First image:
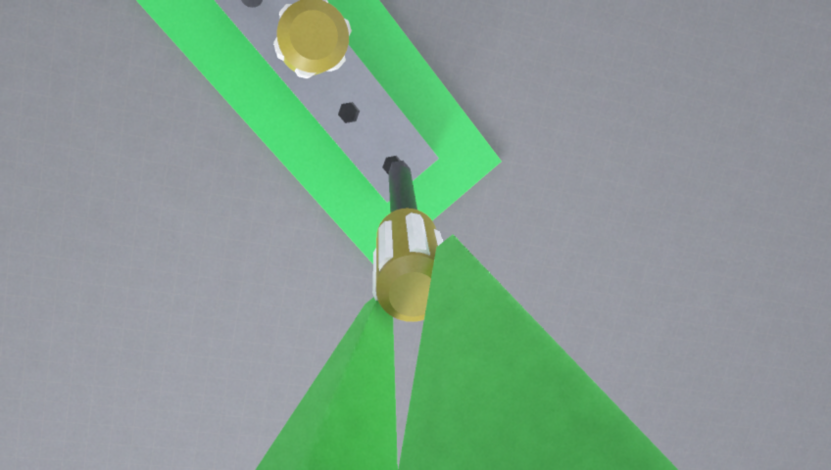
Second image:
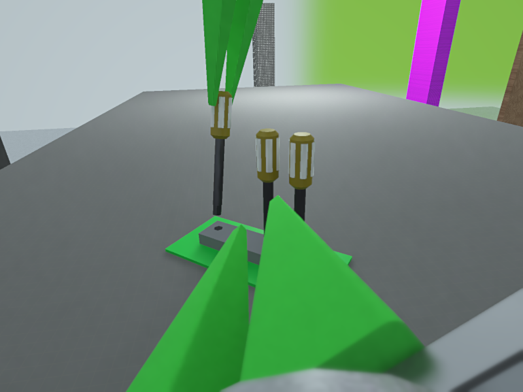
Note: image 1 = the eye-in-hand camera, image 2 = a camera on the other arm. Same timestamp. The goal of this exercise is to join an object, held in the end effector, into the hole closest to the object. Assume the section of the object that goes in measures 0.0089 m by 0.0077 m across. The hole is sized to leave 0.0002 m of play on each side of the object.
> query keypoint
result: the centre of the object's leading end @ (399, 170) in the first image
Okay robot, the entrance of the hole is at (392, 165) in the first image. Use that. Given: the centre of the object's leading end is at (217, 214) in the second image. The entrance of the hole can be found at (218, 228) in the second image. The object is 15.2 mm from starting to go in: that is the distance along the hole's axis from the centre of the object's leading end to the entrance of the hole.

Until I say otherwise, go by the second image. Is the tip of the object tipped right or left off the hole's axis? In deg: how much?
left, 7°

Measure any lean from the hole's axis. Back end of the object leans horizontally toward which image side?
Right

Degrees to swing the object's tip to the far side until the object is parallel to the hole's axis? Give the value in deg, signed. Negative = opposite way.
9

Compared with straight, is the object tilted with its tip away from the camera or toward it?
It's tilted with its tip toward the camera.
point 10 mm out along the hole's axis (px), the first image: (396, 168)
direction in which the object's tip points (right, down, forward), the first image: [-0.05, -0.35, 0.93]
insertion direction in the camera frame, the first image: [-0.20, -0.22, 0.95]
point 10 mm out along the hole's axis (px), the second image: (217, 219)
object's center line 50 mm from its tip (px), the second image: (219, 162)
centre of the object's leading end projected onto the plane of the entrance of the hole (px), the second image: (218, 228)
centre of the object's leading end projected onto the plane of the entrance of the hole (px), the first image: (392, 165)

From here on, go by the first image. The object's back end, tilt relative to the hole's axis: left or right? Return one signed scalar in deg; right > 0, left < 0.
-8

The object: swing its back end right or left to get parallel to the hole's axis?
right
